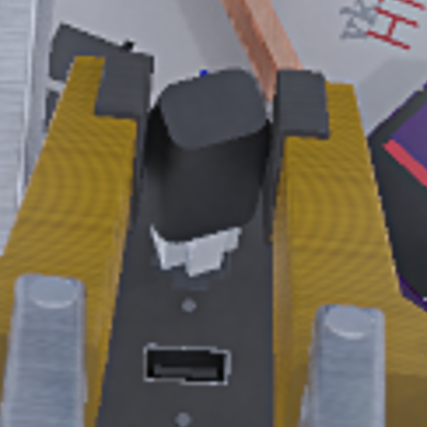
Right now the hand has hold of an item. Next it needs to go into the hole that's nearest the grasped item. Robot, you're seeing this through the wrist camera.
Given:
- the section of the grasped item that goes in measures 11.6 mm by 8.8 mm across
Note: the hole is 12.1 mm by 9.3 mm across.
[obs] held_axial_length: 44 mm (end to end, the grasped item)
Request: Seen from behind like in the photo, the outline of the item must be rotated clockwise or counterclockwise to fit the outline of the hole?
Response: clockwise
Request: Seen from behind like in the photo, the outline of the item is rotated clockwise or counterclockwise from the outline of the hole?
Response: counterclockwise
